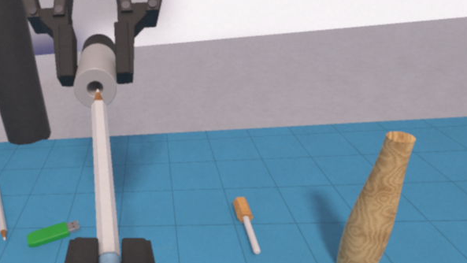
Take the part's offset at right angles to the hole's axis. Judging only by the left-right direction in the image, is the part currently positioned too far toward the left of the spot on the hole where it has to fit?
No
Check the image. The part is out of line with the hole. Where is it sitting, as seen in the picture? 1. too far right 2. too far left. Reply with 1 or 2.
1
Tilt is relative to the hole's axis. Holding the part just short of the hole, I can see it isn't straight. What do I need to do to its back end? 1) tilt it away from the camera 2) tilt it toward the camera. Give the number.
2
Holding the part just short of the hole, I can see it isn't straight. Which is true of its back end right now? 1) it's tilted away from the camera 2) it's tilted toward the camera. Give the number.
1
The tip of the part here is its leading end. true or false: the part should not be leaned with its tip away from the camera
false
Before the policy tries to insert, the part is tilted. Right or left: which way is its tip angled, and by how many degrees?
Left, 5 degrees
